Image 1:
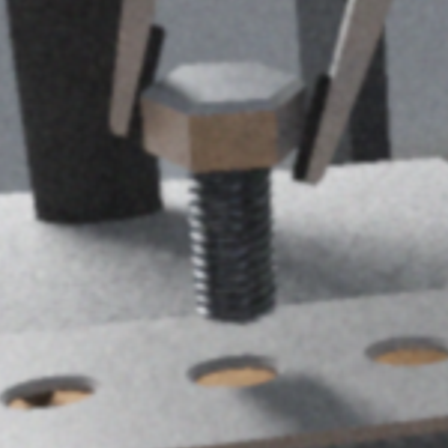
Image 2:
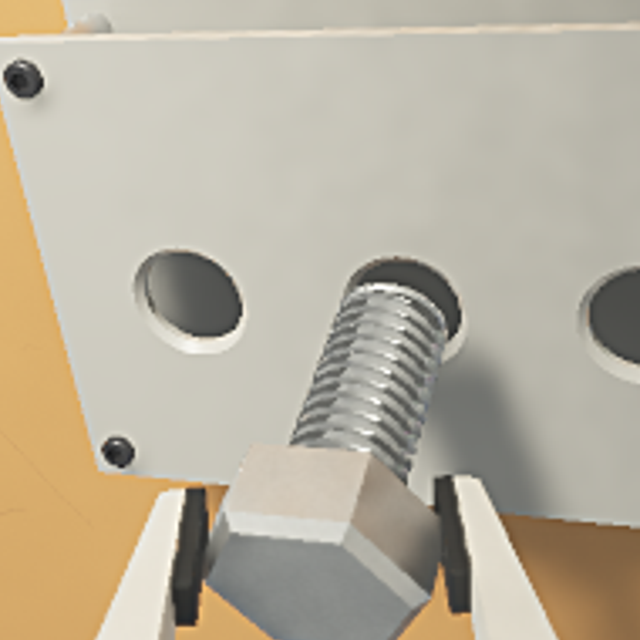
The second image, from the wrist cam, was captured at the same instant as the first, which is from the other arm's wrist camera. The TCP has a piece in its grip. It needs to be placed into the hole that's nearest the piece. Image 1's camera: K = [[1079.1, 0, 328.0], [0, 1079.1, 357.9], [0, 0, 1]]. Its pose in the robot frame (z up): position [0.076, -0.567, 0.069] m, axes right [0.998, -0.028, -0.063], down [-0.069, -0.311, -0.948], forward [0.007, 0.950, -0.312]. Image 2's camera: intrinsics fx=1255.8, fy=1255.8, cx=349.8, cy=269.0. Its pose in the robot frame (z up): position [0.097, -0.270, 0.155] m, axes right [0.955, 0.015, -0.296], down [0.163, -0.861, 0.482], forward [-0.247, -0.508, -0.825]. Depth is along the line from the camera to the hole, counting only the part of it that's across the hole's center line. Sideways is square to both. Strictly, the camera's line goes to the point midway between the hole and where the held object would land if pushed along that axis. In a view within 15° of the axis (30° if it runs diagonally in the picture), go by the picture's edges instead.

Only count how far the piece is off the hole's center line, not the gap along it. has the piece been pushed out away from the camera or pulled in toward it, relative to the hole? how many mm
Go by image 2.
pulled in toward the camera, 5.6 mm
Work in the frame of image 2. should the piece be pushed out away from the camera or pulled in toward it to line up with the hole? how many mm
pushed out away from the camera, 5.6 mm
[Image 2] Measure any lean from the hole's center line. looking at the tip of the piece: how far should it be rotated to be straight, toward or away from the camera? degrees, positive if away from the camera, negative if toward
+11°
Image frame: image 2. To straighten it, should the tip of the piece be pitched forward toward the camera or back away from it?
The tip should be pitched back away from the camera.
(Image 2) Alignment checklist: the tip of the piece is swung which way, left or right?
left
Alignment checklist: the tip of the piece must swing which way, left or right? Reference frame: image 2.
right
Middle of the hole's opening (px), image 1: (235, 370)
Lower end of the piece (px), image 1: (237, 307)
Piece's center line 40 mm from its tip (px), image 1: (225, 105)
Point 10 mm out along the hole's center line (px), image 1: (230, 320)
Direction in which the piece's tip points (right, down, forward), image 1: [0.01, 0.86, 0.52]
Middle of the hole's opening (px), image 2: (404, 314)
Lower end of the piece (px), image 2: (393, 322)
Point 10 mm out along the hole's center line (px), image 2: (386, 350)
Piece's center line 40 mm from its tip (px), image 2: (316, 563)
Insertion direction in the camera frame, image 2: [0.30, -0.48, 0.82]
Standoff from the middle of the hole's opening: 10.9 mm
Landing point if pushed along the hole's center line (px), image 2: (413, 283)
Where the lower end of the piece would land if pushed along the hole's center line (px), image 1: (242, 360)
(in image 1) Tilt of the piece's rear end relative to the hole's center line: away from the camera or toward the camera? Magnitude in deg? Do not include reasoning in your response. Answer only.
Toward, 13 deg
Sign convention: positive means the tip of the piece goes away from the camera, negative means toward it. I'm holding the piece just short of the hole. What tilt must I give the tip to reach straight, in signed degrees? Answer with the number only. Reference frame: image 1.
-13
